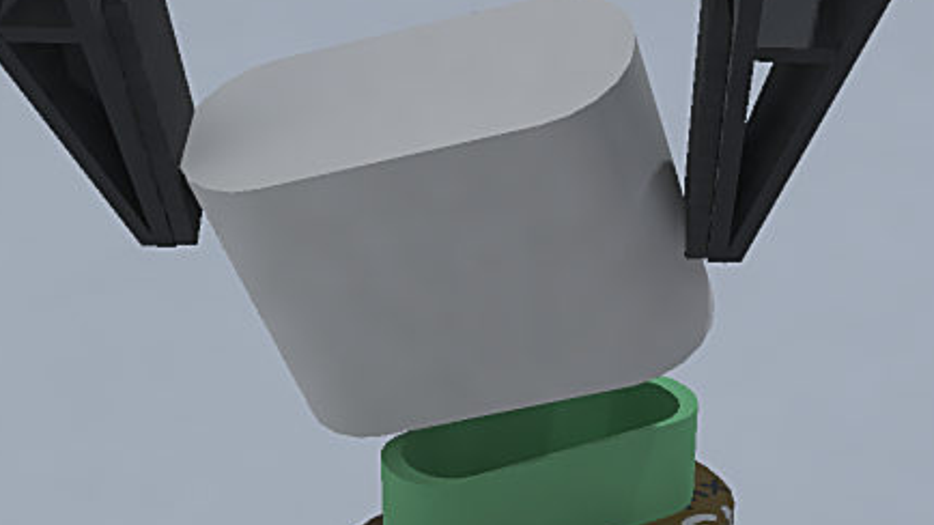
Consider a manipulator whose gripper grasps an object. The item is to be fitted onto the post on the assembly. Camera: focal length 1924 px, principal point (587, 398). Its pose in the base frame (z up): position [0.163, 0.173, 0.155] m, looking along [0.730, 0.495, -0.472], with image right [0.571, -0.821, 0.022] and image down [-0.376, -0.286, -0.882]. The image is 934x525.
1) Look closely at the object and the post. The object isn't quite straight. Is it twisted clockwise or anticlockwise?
clockwise
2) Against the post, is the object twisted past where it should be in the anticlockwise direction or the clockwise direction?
clockwise
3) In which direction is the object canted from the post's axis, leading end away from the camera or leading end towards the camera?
Away
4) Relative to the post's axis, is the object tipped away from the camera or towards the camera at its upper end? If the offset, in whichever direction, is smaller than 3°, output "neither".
Towards
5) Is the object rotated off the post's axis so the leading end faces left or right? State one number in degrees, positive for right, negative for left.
17
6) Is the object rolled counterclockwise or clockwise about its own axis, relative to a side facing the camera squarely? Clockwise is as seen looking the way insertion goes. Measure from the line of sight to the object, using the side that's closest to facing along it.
Clockwise
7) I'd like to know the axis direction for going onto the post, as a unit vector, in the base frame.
[0.00, 0.00, -1.00]
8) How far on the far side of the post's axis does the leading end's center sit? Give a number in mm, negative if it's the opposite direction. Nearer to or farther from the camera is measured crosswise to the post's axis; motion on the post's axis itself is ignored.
0.0
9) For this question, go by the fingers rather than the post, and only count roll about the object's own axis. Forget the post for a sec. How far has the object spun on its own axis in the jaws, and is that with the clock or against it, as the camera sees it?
3 degrees against the clock
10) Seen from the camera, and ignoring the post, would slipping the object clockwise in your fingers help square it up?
Yes
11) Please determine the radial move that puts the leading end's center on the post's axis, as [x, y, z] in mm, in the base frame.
[1.9, -2.6, 0.0]
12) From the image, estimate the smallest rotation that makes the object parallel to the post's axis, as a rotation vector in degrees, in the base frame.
[3, 24, 0]
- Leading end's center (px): (508, 345)
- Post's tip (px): (543, 426)
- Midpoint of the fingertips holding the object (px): (444, 212)
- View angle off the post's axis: 61°
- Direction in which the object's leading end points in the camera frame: [0.26, 0.67, 0.70]
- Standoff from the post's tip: 8.2 mm
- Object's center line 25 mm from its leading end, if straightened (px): (509, 76)
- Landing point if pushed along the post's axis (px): (508, 426)
